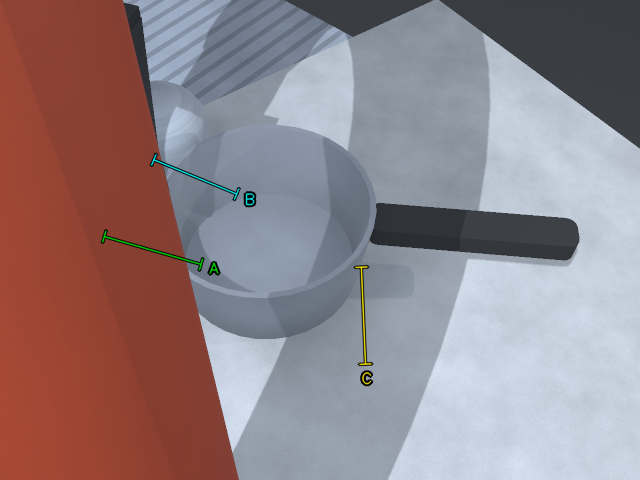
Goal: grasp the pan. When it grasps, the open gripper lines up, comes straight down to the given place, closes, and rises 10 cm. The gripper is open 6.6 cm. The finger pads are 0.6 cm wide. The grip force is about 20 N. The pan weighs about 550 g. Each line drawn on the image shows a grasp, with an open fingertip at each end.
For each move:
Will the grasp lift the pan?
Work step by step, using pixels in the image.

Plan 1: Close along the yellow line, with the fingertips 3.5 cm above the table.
Open fingertips: [361, 267] and [365, 364]
Way in: a finger hits the pan at [369, 229].
Answer: No.
